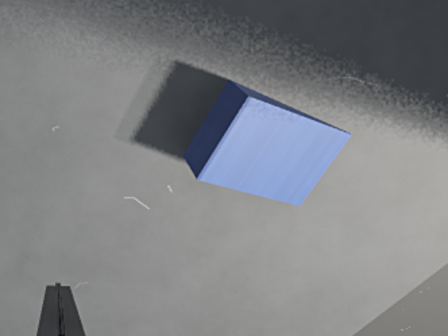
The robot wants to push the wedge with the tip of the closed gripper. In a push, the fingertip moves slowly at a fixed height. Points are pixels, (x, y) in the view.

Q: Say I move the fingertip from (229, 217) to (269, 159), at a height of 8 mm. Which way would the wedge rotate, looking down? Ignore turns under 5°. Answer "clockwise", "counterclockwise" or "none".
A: counterclockwise
